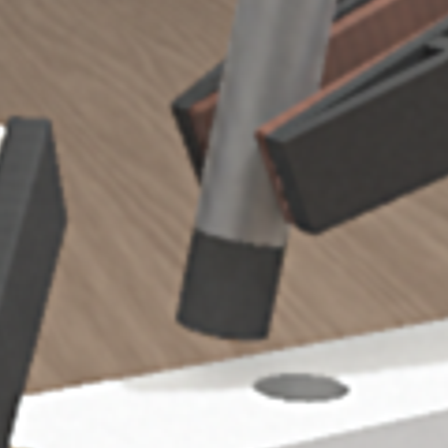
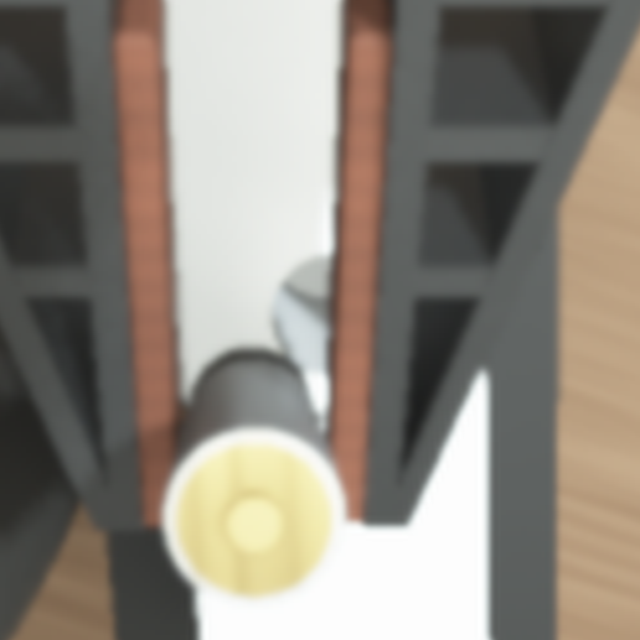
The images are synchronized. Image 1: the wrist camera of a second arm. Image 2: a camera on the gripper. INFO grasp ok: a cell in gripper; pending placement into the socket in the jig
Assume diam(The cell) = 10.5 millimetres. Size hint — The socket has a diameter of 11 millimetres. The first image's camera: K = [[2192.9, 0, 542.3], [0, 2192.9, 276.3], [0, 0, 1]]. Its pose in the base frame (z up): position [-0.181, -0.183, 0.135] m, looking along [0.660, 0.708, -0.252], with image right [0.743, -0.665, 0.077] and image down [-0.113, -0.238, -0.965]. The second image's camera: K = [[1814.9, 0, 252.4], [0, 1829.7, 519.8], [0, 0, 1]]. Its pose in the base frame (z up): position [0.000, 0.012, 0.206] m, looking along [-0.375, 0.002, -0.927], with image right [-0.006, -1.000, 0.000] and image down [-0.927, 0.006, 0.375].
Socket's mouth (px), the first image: (301, 388)
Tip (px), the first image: (221, 331)
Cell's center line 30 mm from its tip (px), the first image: (273, 65)
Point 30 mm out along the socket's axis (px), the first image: (315, 123)
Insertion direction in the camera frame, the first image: [-0.08, 0.96, 0.25]
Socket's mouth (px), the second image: (337, 316)
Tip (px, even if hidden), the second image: (251, 409)
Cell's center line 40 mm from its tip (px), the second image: (254, 506)
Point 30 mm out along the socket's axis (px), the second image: (356, 437)
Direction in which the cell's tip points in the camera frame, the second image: [0.00, -0.20, 0.98]
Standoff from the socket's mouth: 5.6 mm
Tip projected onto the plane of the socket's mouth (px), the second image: (251, 387)
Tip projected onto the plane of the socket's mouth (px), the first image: (219, 379)
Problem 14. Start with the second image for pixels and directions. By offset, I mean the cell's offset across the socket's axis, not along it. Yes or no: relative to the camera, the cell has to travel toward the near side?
Yes
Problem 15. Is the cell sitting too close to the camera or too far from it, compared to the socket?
Too far
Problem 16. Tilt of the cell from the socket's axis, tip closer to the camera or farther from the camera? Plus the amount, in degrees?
Farther, 10°
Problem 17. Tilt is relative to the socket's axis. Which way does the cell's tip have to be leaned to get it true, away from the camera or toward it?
Toward
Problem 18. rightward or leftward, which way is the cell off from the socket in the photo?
leftward
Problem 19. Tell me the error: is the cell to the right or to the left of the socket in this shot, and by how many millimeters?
To the left, 7.6 millimeters
